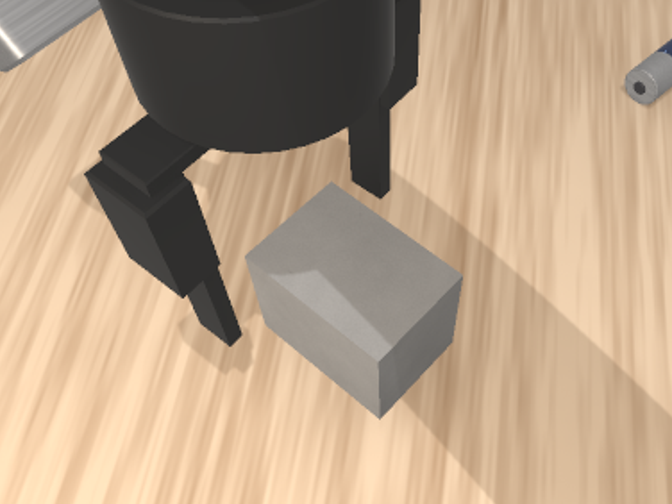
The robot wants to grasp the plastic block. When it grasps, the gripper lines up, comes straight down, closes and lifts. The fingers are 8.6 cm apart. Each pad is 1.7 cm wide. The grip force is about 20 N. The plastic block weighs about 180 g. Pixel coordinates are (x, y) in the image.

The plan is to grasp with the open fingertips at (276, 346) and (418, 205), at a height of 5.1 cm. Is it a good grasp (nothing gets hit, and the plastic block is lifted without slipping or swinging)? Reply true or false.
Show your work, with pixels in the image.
Way in: clear.
The fingers overlap it by 0.6 cm from their tips.
Width at the pads: 5.0 cm
Once gripped, the pads press on it head-on.
Weight: about 180 g
Center of mass: (356, 302), 0.2 cm horizontally from the middle of where it's gripped
The pads can hold that.
Answer: true
